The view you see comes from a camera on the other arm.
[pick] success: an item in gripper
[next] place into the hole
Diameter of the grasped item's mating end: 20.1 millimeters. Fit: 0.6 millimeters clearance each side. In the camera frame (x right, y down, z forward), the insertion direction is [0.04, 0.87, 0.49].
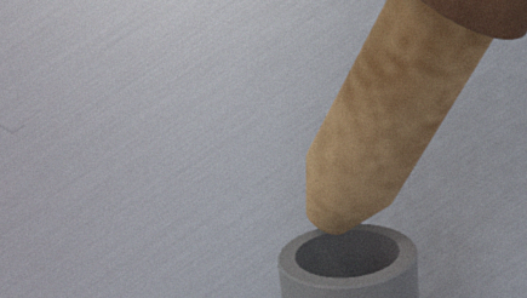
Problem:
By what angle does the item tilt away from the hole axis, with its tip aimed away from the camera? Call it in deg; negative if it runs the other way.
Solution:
14
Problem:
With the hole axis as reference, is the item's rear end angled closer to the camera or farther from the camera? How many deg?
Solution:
closer, 14°
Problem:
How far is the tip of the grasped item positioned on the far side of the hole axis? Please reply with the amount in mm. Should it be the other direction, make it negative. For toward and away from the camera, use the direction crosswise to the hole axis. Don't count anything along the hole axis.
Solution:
11.4
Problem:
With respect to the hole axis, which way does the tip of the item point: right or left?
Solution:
left
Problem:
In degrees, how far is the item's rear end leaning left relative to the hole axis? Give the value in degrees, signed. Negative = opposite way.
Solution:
-28
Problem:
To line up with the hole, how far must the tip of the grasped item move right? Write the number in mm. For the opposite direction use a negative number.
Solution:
3.6
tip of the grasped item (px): [326, 218]
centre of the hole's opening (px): [347, 252]
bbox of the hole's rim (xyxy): [294, 230, 399, 278]
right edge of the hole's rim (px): [399, 248]
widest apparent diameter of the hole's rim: 105 px
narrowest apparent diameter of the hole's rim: 47 px
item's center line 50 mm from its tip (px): [441, 17]
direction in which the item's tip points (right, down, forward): [-0.46, 0.68, 0.58]
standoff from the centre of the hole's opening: 2.7 mm
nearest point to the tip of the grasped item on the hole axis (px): [346, 240]
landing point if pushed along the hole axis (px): [327, 230]
